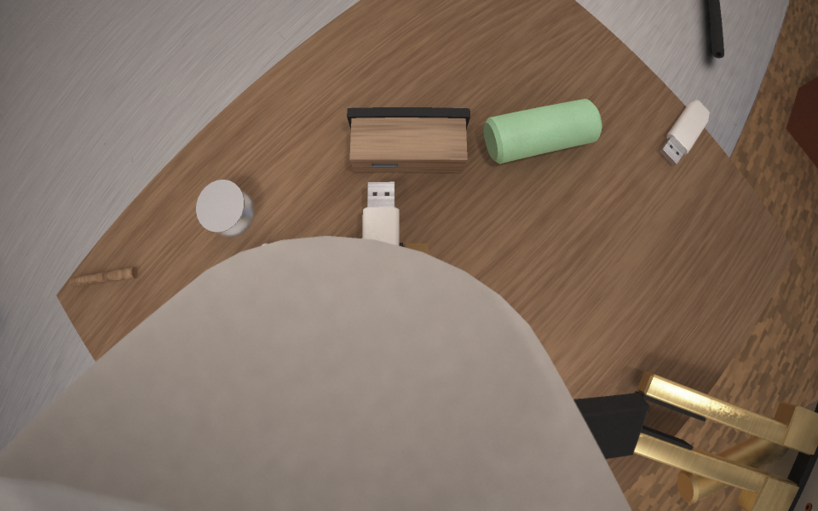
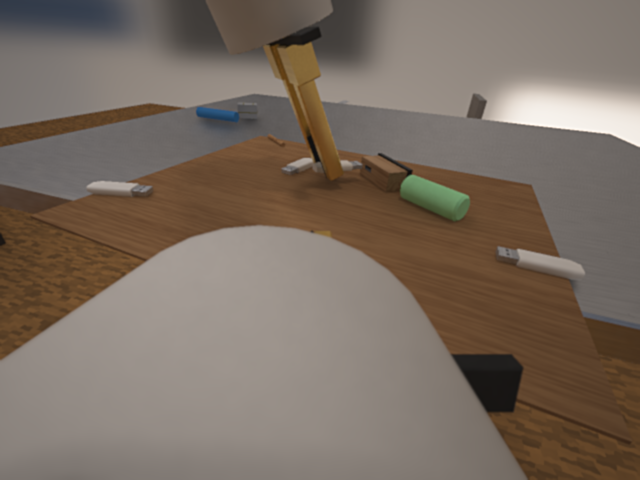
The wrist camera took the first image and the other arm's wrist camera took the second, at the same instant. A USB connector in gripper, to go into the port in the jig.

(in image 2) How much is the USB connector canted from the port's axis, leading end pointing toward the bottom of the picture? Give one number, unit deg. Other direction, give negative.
0.2
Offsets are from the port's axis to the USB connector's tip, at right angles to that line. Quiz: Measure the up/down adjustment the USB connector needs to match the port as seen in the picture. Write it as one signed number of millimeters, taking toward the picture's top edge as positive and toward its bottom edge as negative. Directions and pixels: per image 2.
-4 mm
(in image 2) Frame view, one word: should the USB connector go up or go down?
down
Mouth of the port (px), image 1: (384,165)
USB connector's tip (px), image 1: (381,183)
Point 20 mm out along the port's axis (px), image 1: (384,207)
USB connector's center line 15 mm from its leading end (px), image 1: (381,215)
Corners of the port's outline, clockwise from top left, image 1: (371,163), (397,163), (398,166), (371,166)
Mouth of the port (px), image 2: (368,168)
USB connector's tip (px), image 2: (359,164)
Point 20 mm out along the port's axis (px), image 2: (350,169)
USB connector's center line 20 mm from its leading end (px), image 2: (342,166)
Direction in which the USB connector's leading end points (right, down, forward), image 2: [0.92, -0.15, 0.36]
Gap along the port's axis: 10 mm
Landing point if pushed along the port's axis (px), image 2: (368,164)
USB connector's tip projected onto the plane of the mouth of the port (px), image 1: (381,162)
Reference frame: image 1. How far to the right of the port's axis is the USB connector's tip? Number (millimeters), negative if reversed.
-1
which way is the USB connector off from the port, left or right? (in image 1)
left
